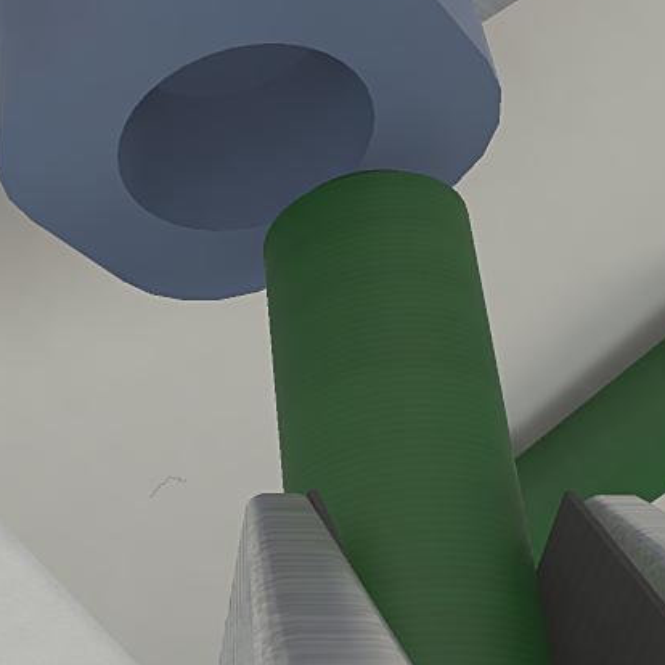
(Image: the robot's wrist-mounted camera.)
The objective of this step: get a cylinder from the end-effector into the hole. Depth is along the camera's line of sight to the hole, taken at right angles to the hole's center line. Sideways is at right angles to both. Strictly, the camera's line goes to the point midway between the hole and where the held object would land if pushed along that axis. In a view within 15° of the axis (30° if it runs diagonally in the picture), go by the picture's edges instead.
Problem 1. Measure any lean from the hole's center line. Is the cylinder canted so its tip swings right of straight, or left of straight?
Right

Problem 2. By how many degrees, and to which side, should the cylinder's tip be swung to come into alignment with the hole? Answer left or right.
3 degrees, left

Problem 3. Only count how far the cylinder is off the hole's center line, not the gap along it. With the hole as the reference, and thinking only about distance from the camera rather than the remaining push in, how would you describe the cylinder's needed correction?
Closer to the camera

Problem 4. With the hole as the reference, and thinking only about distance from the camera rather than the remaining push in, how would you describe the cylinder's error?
Further from the camera than the target

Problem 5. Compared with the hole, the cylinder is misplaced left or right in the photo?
Right

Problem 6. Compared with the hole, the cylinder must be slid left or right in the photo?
Left
